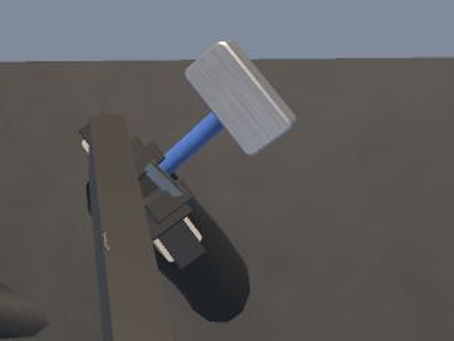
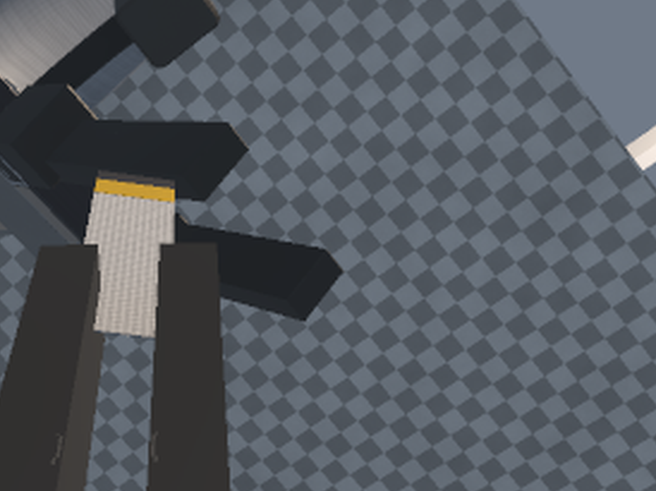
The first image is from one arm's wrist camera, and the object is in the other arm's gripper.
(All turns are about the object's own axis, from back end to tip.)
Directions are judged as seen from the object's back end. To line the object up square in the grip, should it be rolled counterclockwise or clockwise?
counterclockwise
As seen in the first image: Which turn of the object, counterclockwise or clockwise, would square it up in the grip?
clockwise
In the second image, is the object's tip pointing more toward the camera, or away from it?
away
